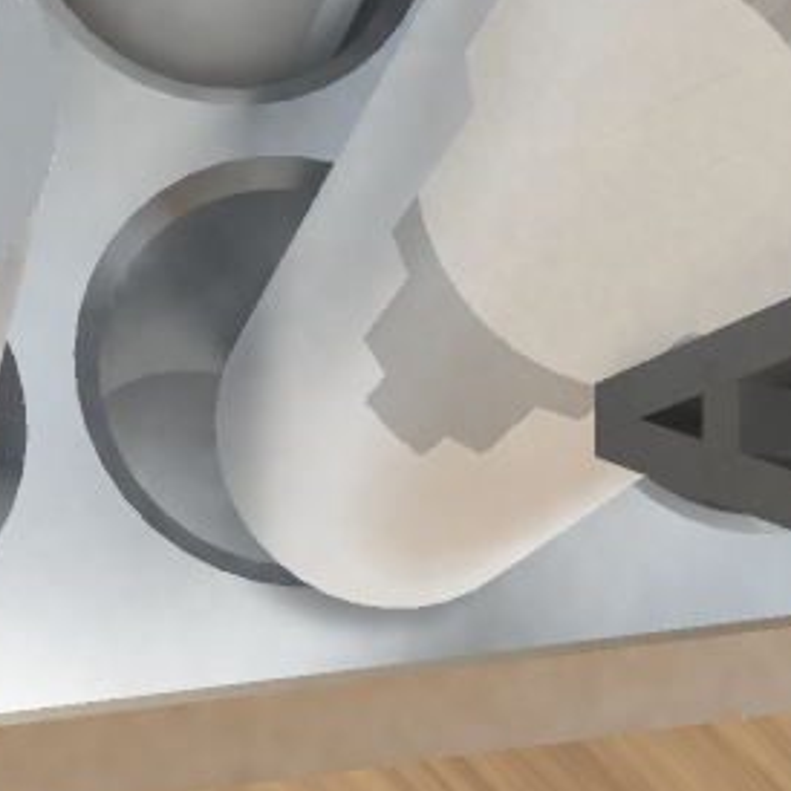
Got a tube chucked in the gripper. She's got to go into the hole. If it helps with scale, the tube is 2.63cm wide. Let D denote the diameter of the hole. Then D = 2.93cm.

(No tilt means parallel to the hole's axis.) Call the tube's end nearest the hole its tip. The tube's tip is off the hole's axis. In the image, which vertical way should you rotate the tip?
Down

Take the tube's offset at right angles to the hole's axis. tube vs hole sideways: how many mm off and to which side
6.3 mm, right

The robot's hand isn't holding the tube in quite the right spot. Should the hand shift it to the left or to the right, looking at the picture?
It should shift it to the left.

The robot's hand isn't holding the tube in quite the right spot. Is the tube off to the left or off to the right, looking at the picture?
It's off to the right.

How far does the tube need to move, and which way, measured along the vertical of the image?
5.7 mm toward the top
